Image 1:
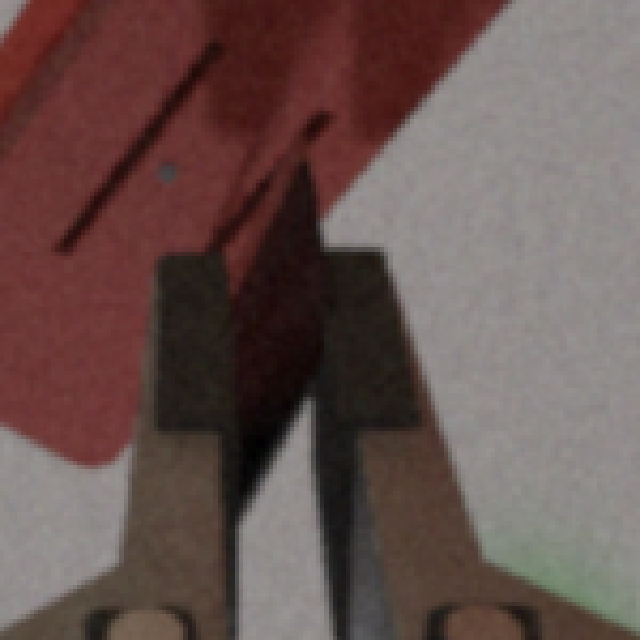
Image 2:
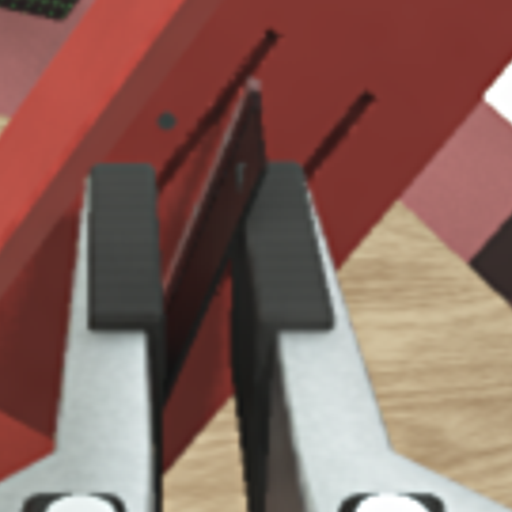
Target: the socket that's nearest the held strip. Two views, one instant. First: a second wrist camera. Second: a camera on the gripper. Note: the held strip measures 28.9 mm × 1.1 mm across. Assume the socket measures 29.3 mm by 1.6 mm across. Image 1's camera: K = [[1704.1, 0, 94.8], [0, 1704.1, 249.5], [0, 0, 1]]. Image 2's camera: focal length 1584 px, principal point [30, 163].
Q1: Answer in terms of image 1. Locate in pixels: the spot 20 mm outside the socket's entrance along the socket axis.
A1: [240, 329]
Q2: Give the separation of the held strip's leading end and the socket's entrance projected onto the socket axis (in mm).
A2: 10.8
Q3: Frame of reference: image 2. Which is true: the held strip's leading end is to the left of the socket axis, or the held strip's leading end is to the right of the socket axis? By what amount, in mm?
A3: 0.8 mm left
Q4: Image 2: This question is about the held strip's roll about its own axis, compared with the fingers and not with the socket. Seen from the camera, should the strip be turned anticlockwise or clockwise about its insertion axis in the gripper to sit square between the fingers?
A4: Anticlockwise
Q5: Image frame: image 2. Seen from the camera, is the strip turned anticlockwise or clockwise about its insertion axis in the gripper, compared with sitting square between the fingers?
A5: Clockwise
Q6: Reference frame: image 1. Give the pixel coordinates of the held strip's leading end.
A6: [244, 253]
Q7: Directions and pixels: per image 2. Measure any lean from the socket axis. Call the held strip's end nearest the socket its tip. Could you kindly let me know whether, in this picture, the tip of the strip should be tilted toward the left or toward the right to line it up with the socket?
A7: The tip should be tilted toward the left.
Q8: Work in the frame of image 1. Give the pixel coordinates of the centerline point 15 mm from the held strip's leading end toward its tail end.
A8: [259, 358]
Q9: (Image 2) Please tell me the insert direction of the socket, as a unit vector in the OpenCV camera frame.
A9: [0.00, -0.43, 0.90]
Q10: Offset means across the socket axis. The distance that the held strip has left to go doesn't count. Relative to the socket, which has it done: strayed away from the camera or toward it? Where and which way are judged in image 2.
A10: away
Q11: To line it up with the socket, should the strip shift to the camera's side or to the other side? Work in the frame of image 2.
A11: the camera's side
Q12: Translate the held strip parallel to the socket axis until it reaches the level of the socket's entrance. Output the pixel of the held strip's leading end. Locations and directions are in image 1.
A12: [244, 196]
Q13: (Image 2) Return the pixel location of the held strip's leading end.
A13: [202, 201]
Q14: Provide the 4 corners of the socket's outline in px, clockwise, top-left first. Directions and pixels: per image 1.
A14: [321, 108], [334, 116], [169, 315], [157, 308]
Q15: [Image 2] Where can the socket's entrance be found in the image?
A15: [195, 138]
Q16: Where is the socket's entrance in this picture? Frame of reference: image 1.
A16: [242, 216]
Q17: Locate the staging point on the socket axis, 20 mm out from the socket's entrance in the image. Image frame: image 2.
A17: [214, 221]
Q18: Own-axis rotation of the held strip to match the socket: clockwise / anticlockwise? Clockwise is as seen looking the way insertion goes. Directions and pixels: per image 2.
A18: Clockwise
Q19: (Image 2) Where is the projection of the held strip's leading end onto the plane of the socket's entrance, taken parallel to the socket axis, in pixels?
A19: [192, 157]
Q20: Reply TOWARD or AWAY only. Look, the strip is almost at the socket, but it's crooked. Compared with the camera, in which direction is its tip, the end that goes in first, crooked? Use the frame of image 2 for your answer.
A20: AWAY
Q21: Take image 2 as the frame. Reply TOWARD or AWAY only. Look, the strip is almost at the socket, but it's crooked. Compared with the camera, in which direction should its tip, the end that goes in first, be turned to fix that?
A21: TOWARD
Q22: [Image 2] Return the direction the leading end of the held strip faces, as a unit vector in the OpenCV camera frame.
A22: [0.10, -0.33, 0.94]
